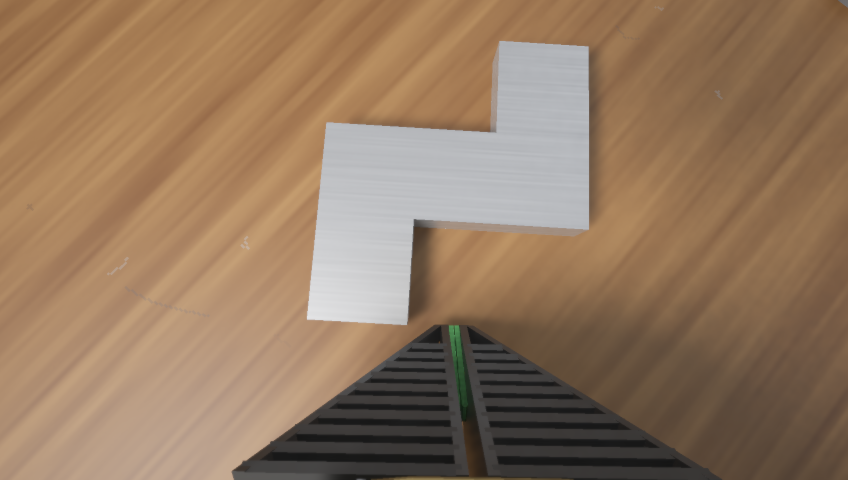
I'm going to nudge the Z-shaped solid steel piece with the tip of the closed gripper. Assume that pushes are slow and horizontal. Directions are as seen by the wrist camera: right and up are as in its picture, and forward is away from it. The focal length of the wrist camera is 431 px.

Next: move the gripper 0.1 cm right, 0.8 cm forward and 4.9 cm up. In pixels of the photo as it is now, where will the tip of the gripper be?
(453, 157)

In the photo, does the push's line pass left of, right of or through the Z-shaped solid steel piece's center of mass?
Through it

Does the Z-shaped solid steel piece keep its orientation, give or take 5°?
Yes.
